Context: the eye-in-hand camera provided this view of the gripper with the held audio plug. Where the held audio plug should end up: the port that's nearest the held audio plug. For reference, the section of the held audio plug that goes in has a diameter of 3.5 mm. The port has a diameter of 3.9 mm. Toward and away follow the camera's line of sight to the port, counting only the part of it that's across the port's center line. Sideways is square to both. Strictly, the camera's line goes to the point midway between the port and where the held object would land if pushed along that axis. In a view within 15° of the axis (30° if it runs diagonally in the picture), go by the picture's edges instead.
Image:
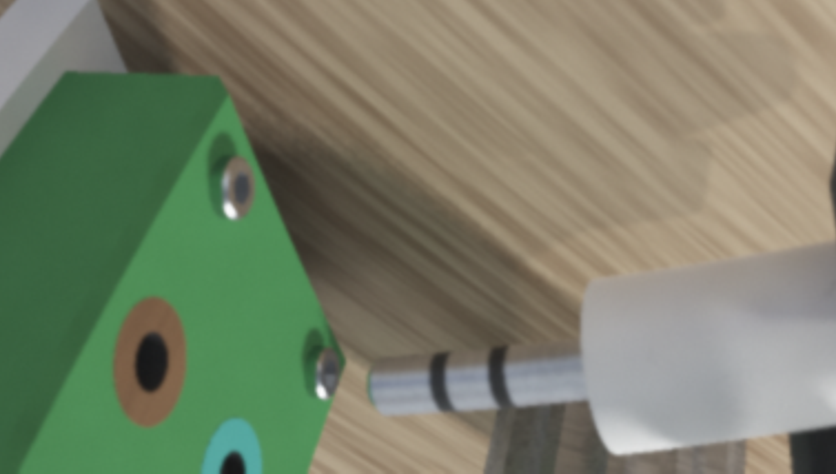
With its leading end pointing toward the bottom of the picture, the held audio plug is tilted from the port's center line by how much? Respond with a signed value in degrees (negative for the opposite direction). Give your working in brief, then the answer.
Leading end at (376, 387)
20 mm back along its center line: (717, 351)
If it were straight, that would be at (724, 405)
The difference has a component of 53.4 px toward the top of the picture
At about 18.11 px/mm, that's 53.4 / 18.11 = 2.9 mm
Its back end leans asin(2.9 / 20) = 8° that way, so its leading end points toward the bottom of the picture
=> +8
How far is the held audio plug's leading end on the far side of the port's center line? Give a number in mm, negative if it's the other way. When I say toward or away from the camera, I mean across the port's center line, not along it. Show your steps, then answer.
Leading end at (376, 387), port at (151, 362)
Gap along the axis ≈ 14.4 mm
Pushed straight in, it lands at (168, 360)
Its miss has a component of 17.0 px further from the camera
Scale that way ≈ 8.59 px/mm
Offset = 17.0 / 8.59 = 2.0 mm
=> +2.0
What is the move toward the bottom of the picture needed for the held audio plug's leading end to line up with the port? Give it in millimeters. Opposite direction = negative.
+0.3
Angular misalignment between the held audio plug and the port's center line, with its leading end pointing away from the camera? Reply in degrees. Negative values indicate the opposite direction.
+6
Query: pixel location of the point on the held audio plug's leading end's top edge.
(374, 366)
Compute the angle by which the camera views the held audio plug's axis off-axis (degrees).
63
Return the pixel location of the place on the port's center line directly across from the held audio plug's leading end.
(363, 391)
